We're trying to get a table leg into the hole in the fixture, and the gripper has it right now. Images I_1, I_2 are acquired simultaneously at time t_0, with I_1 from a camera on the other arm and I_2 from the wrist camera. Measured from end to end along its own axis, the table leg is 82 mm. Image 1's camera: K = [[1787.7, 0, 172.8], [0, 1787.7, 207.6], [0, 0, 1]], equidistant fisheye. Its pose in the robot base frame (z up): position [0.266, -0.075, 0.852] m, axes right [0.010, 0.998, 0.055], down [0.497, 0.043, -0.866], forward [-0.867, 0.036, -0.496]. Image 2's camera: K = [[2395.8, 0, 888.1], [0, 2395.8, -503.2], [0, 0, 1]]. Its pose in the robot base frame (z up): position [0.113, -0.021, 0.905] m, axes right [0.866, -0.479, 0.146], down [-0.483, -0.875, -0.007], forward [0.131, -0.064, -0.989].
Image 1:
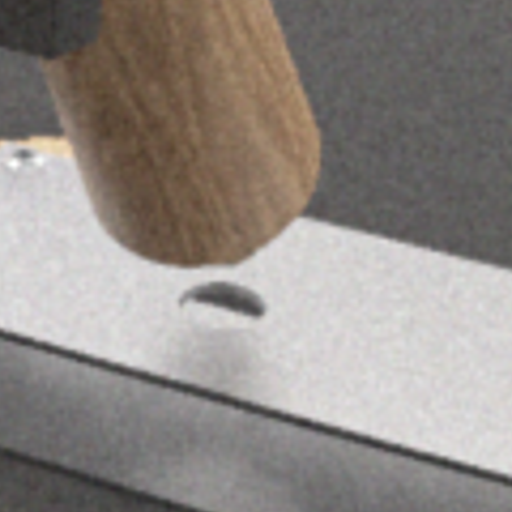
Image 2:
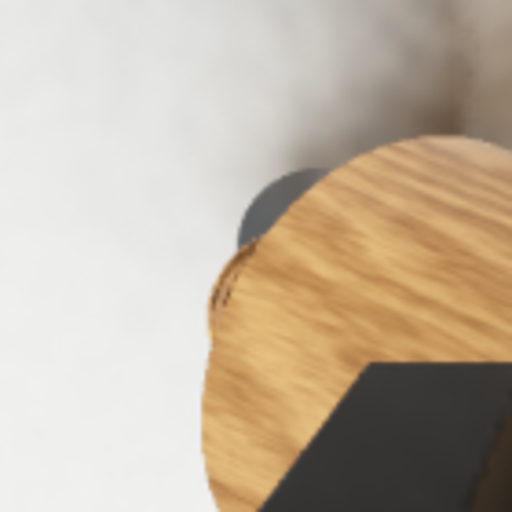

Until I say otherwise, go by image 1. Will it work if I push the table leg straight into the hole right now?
No. Tilt the table leg's tail end 11.8° right and 32.0° away from the camera, pivoting on its leading end. Shift the table leg 2.5 mm toward the camera. Then guide it straight in.
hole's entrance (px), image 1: [222, 305]
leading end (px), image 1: [227, 234]
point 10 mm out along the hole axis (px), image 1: [228, 238]
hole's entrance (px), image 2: [315, 245]
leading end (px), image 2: [269, 303]
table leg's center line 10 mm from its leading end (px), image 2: [343, 336]
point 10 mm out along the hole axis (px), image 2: [301, 290]
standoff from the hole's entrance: 9.1 mm
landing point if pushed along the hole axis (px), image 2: [283, 262]
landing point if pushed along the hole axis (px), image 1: [222, 294]

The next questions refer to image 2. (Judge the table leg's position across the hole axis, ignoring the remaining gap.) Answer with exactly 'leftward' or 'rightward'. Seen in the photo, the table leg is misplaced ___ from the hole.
leftward

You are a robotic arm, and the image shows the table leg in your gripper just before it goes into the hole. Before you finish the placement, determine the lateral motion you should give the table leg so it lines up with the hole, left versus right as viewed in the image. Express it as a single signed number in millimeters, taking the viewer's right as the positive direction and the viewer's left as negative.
+1.8 mm

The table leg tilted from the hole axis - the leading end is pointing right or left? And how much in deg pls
left, 31.5°

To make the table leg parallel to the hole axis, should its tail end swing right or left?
left
